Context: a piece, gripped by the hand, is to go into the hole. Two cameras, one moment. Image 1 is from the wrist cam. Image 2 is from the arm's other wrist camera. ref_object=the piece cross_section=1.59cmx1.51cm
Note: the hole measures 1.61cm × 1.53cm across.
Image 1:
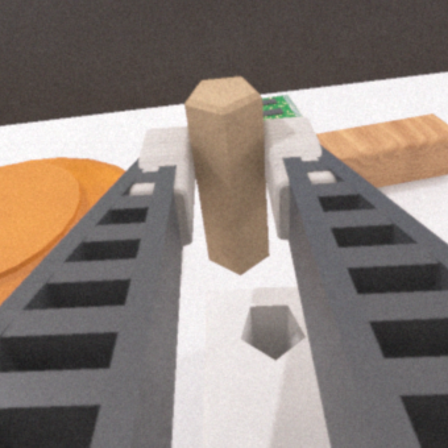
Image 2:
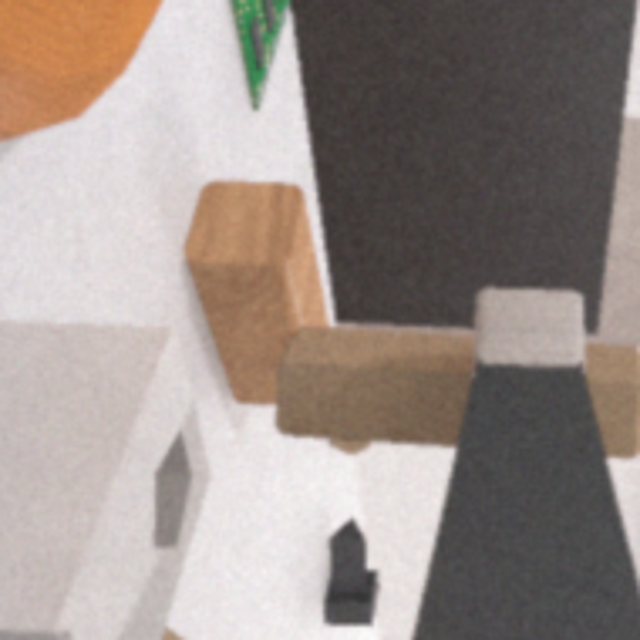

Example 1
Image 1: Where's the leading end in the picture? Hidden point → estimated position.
[238, 253]

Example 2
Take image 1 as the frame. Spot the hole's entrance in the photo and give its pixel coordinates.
[271, 328]

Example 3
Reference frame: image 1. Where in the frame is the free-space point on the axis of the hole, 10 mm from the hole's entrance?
[270, 302]

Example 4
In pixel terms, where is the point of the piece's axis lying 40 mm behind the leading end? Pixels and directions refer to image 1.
[225, 125]

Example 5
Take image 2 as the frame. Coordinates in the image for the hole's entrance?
[172, 493]

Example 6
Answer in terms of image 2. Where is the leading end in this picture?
[287, 385]

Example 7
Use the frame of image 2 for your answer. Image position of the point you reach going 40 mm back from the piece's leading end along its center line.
[579, 404]

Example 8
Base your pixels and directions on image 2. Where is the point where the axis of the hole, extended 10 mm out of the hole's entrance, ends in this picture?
[248, 497]

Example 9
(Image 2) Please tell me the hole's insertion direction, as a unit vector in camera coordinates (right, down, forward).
[-1.00, -0.05, -0.01]

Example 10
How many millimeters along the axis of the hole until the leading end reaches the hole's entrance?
13 mm

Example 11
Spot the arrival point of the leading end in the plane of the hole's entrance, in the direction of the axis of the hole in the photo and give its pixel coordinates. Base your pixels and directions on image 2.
[191, 381]

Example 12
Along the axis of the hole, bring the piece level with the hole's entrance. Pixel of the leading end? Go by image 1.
[241, 286]

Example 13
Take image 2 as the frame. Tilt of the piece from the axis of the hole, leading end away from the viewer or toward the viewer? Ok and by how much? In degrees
away, 2°

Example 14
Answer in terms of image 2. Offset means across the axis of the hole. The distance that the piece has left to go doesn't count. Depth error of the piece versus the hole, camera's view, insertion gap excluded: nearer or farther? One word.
farther

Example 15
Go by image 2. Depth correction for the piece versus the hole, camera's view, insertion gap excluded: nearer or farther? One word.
nearer

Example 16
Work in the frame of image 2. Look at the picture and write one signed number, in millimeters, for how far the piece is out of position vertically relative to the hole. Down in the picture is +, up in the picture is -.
-15 mm

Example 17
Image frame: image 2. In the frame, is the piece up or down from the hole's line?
It's up from the line in the frame.

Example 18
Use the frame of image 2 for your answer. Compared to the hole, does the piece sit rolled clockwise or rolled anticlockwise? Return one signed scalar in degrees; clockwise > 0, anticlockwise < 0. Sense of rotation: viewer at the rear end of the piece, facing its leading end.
-1
